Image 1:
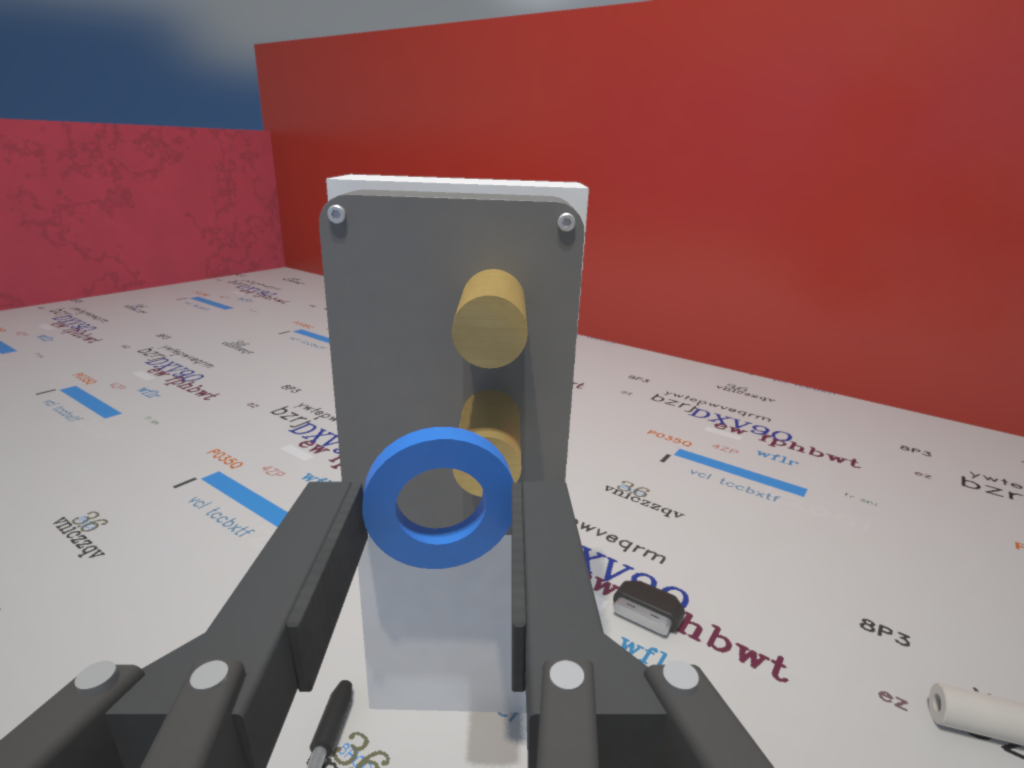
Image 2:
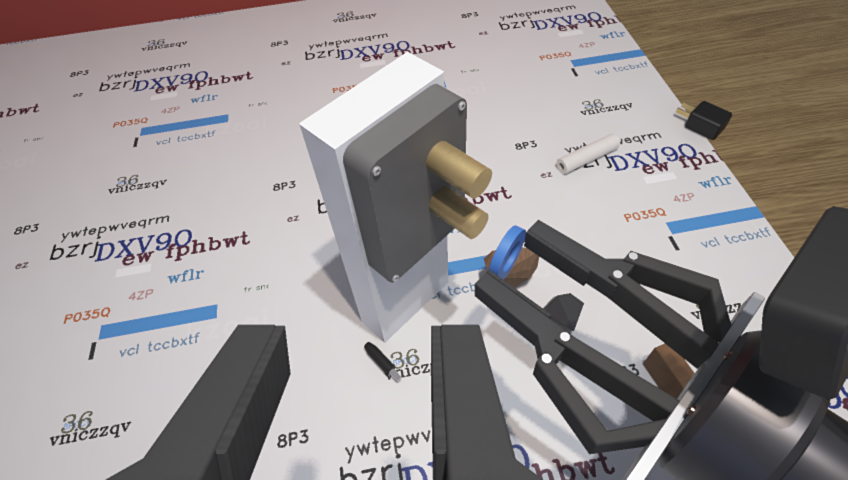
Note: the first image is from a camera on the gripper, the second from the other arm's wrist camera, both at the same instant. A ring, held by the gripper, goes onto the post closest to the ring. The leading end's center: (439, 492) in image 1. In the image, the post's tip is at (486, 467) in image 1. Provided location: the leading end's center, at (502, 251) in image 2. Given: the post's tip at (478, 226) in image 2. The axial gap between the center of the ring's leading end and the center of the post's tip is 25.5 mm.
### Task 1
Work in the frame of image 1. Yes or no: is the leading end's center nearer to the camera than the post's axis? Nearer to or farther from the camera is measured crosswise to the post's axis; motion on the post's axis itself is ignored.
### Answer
Yes
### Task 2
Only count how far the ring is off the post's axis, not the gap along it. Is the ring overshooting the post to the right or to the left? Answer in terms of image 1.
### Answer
left
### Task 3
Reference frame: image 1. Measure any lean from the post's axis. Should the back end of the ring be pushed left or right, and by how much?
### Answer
Left, 10°
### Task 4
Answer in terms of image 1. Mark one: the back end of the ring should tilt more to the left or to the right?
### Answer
left
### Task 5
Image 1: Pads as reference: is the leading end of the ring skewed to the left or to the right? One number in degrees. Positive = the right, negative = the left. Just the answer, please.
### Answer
-10
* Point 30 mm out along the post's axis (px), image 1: (481, 535)
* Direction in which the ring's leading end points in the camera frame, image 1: [-0.17, -0.39, 0.91]
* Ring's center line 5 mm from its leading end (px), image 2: (510, 255)
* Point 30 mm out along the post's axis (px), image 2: (518, 253)
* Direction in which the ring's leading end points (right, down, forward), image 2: [-0.83, -0.43, 0.35]
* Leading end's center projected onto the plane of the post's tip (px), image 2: (468, 227)
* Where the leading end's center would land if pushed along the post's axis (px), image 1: (450, 440)
